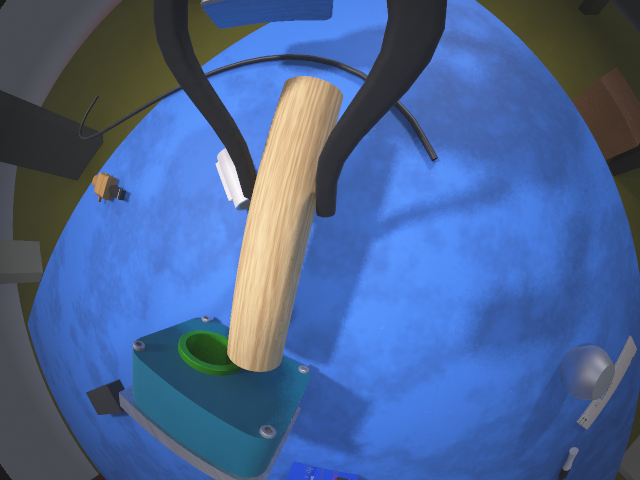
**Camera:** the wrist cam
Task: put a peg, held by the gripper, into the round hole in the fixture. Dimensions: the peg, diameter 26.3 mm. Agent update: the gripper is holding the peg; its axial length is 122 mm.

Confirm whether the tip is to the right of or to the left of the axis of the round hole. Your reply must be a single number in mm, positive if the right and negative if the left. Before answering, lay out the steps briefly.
Tip at [254, 354], round hole at [212, 348]
Gap along the axis ≈ 6.9 mm
Pushed straight in, it lands at [251, 365]
Its miss has a component of 42.3 px to the right
Scale that way ≈ 2.04 px/mm
Offset = 42.3 / 2.04 = 20.7 mm
Answer: 20.7

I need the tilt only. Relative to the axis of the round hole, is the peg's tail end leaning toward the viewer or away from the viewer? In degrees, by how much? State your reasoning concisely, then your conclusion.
If it were straight, the peg would be seen about 58° from end-on
It's seen about 55° from end-on
Its tail end leans 58 - 55 = 3° toward the viewer, so its tip points away from the viewer
Answer: toward, 3°

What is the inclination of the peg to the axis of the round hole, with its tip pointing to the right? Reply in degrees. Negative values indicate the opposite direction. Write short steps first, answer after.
Tip at [254, 354]
50 mm back along its center line: [272, 254]
If it were straight, that would be at [287, 257]
The difference has a component of 15.5 px to the left
At about 2.37 px/mm, that's 15.5 / 2.37 = 6.5 mm
Its tail end leans asin(6.5 / 50) = 7° that way, so its tip points to the right
Answer: 7
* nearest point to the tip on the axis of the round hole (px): [214, 337]
